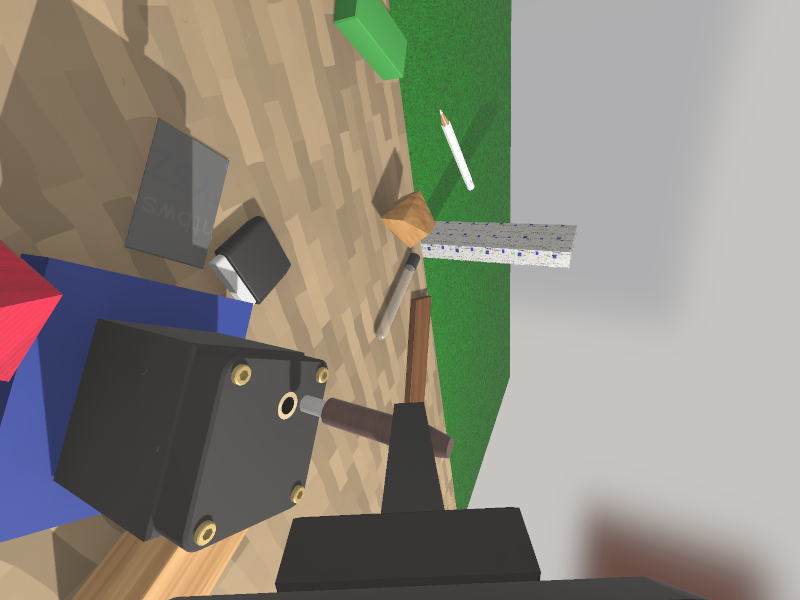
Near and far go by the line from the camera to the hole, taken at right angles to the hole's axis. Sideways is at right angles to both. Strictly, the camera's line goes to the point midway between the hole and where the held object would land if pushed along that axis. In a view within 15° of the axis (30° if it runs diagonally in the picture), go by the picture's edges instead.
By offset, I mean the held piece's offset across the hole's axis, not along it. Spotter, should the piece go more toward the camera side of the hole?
Yes
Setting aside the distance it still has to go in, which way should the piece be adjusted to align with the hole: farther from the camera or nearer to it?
Nearer
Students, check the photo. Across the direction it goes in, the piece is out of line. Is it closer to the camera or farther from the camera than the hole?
Farther
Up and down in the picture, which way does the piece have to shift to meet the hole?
Down
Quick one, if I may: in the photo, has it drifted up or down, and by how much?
Up, 2.3 mm
